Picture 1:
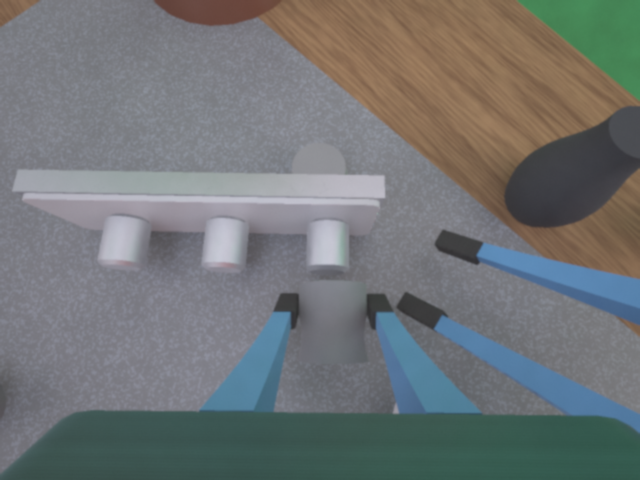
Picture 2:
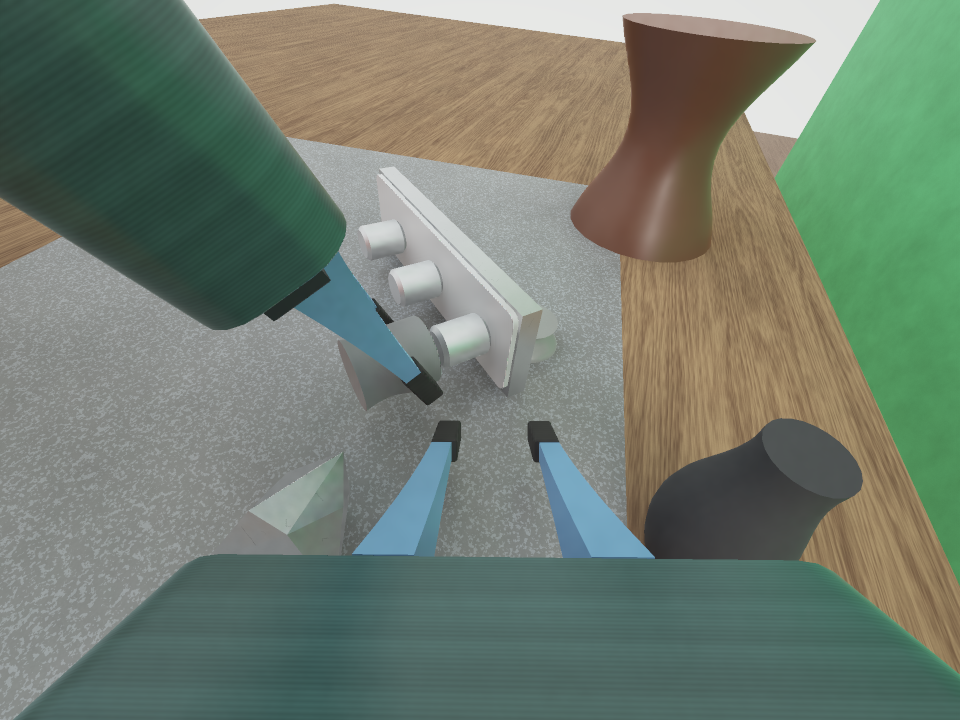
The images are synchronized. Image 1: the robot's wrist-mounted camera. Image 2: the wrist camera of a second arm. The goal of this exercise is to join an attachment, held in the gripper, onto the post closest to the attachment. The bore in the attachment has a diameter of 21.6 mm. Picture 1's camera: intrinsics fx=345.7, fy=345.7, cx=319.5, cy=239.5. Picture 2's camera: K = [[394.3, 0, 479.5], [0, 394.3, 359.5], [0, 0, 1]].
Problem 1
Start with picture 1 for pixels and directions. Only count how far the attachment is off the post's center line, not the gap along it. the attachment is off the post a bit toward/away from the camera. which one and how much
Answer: toward, 5.0 mm

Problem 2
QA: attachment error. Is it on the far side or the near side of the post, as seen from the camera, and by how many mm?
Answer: Near side, 5.0 mm

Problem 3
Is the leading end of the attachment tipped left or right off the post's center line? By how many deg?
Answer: 1° left

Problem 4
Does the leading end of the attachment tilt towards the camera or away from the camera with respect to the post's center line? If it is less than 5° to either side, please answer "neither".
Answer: neither
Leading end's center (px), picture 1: (332, 284)
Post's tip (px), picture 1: (327, 272)
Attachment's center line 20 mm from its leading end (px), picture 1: (332, 329)
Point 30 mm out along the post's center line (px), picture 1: (325, 337)
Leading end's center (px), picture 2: (425, 348)
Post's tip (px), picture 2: (435, 348)
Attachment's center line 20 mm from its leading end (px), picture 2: (382, 364)
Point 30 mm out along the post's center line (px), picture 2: (373, 370)
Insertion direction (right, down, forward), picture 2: [0.86, -0.33, 0.39]
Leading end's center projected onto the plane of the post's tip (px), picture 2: (438, 344)
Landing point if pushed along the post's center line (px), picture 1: (332, 270)
